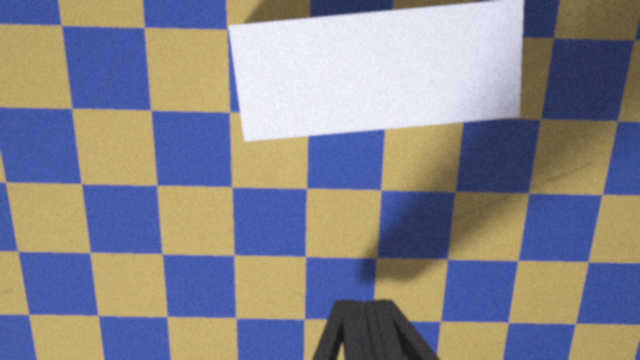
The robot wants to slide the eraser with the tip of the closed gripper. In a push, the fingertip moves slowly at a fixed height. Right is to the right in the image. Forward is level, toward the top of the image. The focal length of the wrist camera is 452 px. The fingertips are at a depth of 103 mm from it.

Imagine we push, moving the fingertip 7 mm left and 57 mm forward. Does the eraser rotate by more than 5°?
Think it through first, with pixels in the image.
The push goes from [363, 310] to [333, 50].
In the image, it goes mostly up.
The center of mass is at [374, 71].
The push's line passes left of the center of mass.
Pushing up, left of the center of mass, turns it clockwise.
Answer: Yes
